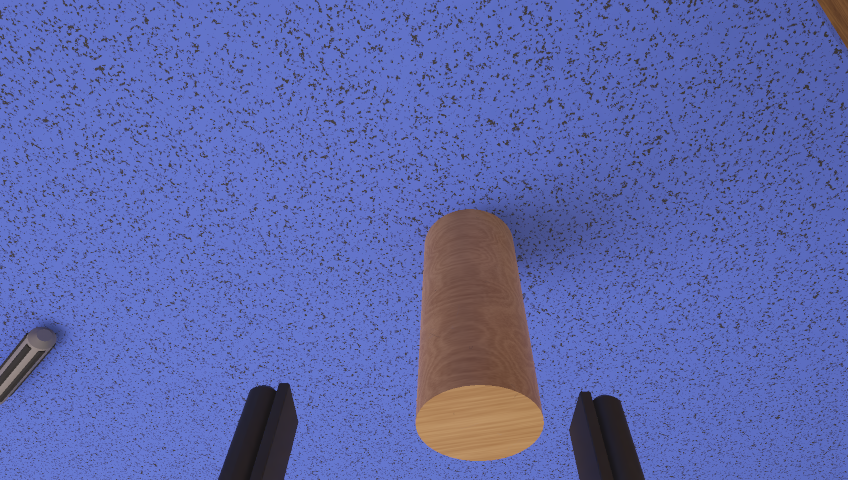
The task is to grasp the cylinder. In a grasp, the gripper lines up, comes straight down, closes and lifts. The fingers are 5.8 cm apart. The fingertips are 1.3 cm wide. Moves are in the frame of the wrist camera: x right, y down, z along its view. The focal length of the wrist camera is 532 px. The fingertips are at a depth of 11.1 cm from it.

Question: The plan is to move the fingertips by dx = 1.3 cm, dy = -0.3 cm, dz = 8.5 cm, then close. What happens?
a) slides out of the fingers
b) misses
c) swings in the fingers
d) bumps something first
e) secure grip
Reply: e

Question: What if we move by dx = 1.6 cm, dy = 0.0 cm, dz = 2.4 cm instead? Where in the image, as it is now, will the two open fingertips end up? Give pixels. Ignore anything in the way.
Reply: [382, 372] and [611, 379]

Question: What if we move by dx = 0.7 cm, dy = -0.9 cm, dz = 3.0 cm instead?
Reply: [348, 332] and [568, 337]

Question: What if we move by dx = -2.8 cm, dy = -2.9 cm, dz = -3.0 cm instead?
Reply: [69, 271] and [446, 279]

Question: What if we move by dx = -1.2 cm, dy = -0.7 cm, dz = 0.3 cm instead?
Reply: [243, 364] and [512, 371]

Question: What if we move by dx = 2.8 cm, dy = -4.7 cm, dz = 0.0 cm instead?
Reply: [428, 176] and [709, 181]

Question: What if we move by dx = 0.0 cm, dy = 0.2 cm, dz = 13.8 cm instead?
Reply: [366, 315] and [490, 318]

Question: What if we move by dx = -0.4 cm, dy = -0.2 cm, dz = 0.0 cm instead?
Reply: [277, 392] and [555, 400]
